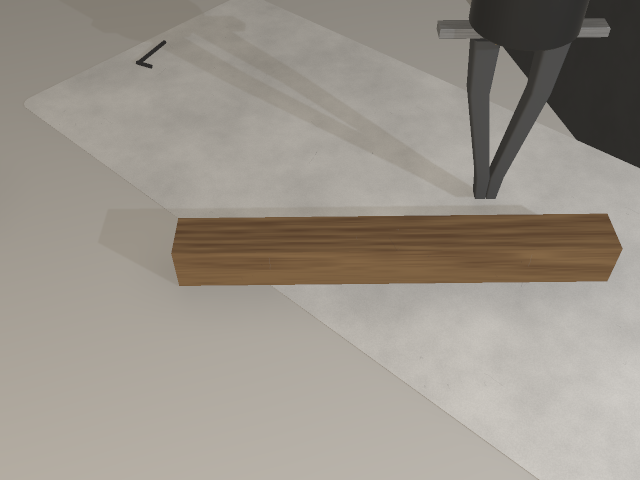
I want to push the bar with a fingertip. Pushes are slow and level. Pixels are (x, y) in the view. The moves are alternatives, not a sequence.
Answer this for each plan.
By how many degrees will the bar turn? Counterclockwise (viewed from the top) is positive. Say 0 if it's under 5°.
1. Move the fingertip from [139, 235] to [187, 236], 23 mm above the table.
0
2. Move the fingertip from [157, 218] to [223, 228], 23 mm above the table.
0
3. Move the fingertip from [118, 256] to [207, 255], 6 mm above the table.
0
